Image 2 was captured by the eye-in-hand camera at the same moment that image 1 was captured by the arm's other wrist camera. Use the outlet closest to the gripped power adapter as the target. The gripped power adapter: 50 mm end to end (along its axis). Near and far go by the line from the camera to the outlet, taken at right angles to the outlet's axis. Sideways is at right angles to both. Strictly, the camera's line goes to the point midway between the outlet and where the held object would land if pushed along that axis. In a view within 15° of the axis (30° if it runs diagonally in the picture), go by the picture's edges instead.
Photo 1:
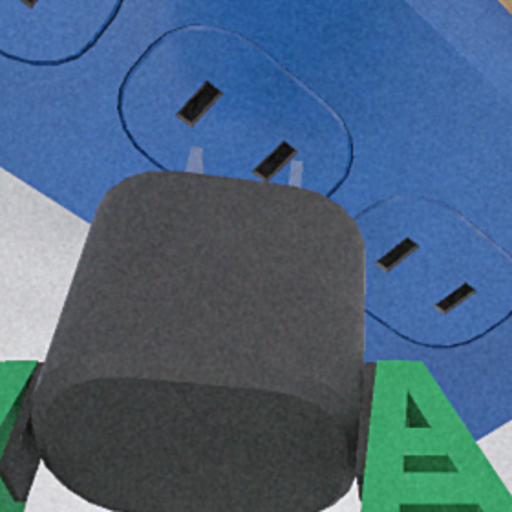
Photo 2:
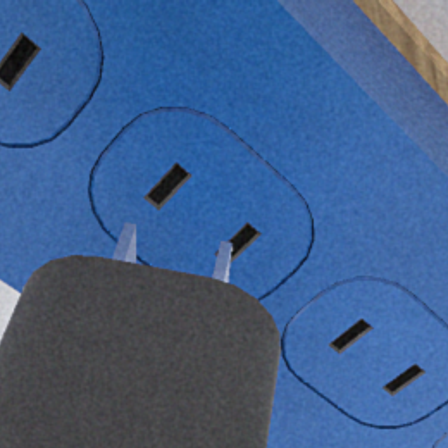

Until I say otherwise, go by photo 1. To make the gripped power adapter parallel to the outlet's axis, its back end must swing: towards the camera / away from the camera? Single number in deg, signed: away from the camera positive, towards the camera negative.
+4
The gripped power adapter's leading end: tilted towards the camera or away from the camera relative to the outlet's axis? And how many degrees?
away, 4°
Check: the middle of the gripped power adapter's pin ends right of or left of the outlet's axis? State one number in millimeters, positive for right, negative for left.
+2
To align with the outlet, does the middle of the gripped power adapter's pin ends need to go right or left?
left
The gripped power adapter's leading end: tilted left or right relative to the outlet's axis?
left
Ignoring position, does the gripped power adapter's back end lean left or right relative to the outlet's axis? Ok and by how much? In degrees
right, 2°
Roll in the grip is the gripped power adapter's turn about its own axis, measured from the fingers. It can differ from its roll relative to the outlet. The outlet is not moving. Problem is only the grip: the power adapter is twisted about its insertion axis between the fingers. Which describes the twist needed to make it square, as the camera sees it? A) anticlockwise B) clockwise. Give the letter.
A
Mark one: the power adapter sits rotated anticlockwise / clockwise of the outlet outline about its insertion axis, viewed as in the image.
anticlockwise
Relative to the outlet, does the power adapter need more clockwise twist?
Yes.
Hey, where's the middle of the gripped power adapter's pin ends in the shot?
(247, 173)
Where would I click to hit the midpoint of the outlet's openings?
(237, 134)
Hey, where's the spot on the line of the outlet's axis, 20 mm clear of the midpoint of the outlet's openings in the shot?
(214, 225)
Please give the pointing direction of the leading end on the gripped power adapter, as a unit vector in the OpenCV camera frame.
[-0.05, -0.73, 0.69]
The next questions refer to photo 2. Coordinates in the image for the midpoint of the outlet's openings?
(203, 216)
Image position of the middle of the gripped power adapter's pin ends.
(178, 250)
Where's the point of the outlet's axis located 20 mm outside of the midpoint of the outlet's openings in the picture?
(187, 301)
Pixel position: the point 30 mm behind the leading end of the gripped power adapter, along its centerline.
(134, 407)
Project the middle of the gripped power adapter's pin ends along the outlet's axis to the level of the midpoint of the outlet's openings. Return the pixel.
(185, 215)
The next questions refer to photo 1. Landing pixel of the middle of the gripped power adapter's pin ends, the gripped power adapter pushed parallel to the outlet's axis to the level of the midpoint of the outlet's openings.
(256, 135)
